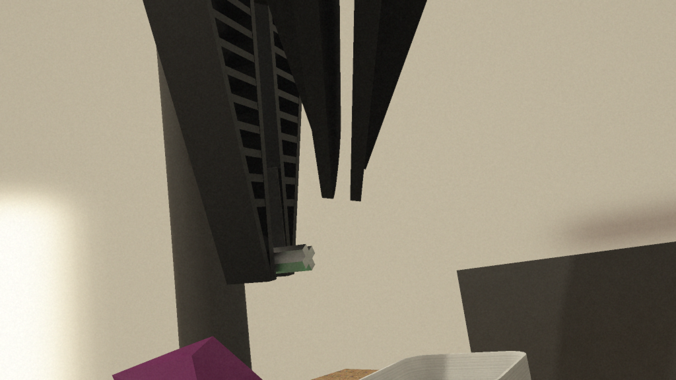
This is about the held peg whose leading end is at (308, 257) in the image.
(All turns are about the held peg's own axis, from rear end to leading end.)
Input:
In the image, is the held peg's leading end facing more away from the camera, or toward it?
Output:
toward

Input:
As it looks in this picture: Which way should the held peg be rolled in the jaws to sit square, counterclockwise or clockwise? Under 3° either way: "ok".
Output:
clockwise

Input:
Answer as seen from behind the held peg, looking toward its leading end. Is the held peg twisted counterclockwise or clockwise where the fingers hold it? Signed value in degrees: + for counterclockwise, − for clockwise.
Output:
-31

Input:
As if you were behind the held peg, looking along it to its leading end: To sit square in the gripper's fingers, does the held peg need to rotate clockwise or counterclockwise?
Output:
counterclockwise

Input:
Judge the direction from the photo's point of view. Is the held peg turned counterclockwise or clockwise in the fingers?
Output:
counterclockwise
